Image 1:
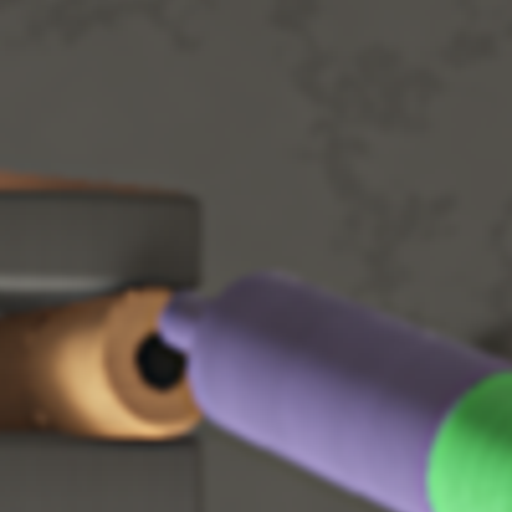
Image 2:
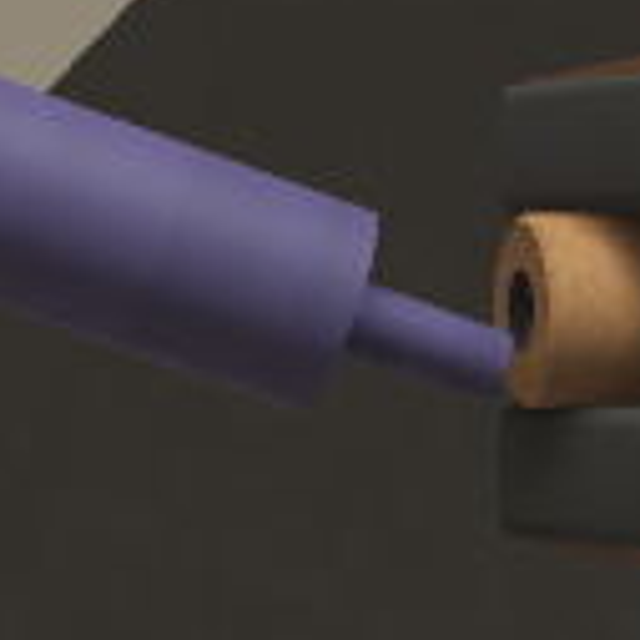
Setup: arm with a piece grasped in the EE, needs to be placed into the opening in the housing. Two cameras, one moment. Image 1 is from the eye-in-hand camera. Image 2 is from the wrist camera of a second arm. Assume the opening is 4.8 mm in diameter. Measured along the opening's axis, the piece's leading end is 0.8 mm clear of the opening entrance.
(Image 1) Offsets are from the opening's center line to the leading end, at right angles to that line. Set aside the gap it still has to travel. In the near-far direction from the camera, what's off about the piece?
It's too far from the camera.
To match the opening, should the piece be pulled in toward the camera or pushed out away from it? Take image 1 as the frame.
Pulled in
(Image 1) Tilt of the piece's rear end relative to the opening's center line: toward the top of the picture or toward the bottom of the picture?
Down
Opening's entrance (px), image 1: (161, 361)
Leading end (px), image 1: (182, 317)
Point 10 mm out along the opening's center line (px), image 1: (234, 350)
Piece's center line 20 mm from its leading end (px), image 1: (344, 389)
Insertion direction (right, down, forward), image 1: [-0.65, 0.01, 0.76]
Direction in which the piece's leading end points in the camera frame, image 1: [-0.67, -0.32, 0.67]
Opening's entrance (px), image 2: (520, 310)
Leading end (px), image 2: (499, 369)
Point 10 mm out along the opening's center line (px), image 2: (349, 310)
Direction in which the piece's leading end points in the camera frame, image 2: [0.93, 0.33, 0.17]
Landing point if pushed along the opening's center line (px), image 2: (513, 369)
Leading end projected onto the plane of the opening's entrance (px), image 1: (176, 318)
